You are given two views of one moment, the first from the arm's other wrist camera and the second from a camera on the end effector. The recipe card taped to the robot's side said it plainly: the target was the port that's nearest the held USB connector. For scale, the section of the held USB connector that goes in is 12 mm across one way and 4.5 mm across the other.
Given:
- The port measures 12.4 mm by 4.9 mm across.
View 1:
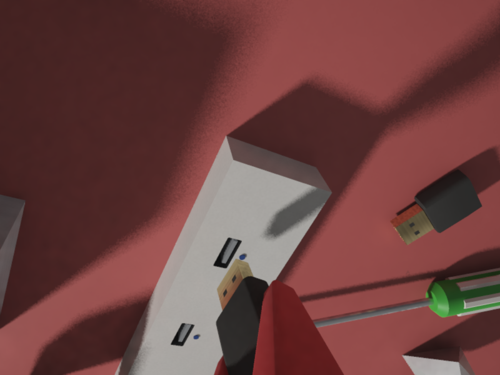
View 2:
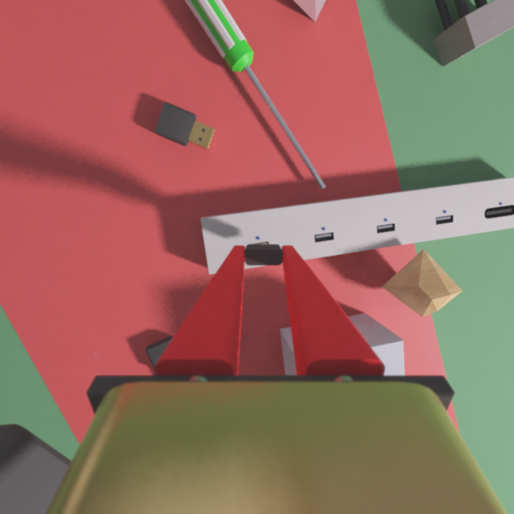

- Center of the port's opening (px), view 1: (227, 253)
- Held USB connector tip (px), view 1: (232, 275)
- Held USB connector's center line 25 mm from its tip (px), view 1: (253, 338)
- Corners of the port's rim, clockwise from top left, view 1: (228, 237), (242, 240), (226, 268), (212, 265)
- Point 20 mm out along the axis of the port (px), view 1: (236, 302)
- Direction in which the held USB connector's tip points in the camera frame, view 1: [-0.24, -0.42, 0.88]
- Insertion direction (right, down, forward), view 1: [-0.18, -0.54, 0.82]
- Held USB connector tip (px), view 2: (262, 247)
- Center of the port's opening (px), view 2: (259, 246)
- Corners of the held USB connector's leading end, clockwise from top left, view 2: (252, 243), (273, 243), (273, 251), (252, 251)
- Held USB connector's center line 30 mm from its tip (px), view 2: (263, 257)
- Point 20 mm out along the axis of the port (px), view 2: (264, 251)
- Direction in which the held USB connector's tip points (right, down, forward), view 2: [0.00, -0.18, 0.98]
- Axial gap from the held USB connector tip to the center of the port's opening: 9.0 mm
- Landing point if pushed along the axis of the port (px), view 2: (260, 245)
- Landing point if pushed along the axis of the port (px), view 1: (228, 255)
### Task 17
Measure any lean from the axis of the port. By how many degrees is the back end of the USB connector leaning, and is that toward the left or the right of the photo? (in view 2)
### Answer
9°, toward the left.
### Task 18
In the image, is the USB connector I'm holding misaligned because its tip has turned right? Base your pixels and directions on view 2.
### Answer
Yes
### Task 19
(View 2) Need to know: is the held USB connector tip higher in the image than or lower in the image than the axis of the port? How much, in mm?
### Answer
Higher, 0.7 mm
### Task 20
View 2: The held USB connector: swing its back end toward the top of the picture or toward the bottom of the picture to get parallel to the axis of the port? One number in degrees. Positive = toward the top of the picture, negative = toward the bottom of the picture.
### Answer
1
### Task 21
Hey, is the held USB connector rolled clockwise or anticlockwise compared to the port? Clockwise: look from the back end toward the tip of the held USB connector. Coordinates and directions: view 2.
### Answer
Clockwise
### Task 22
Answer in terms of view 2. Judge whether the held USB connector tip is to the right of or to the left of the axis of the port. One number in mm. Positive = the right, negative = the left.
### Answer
0.6
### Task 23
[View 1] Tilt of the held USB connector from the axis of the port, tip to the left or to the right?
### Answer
Left
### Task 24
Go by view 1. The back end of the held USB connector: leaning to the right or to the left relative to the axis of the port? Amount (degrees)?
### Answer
Right, 5 degrees
